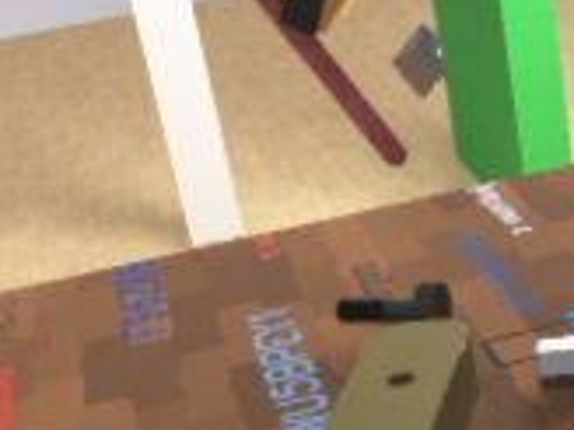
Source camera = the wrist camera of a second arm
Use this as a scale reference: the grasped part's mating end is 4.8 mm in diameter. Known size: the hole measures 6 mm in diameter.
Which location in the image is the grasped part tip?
(402, 164)
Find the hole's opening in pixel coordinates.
(401, 379)
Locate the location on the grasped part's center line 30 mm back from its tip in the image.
(303, 40)
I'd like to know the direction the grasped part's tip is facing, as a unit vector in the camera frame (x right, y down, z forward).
[0.61, 0.75, 0.24]
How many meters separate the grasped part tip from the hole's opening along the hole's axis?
0.044 m
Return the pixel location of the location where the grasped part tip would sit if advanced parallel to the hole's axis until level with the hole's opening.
(437, 365)
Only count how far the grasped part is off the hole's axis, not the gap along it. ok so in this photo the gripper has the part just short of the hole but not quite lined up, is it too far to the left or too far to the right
too far to the right
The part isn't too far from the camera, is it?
Yes, it is.
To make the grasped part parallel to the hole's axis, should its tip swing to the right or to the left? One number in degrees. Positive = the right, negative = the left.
-29
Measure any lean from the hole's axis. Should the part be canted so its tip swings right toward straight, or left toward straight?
Left
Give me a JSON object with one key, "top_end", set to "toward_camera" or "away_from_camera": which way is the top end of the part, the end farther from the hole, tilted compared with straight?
{"top_end": "away_from_camera"}
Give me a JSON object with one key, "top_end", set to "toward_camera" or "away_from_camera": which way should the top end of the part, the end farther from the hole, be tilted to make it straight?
{"top_end": "toward_camera"}
